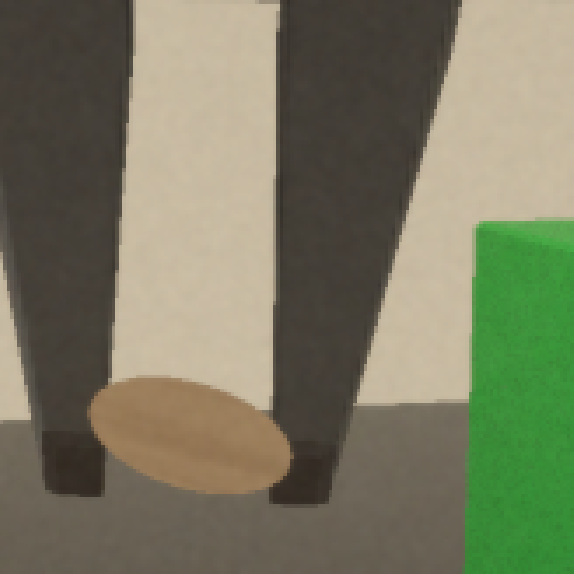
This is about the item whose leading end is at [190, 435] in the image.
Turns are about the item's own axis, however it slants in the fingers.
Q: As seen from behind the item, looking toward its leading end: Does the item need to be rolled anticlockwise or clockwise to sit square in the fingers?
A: clockwise
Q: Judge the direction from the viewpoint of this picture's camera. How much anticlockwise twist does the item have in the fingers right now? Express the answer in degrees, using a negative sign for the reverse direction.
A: -14.0
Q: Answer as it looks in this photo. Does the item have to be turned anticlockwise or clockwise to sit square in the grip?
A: anticlockwise
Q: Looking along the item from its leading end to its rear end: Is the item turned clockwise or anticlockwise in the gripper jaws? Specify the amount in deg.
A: clockwise, 14.0°
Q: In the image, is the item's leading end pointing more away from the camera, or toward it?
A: toward
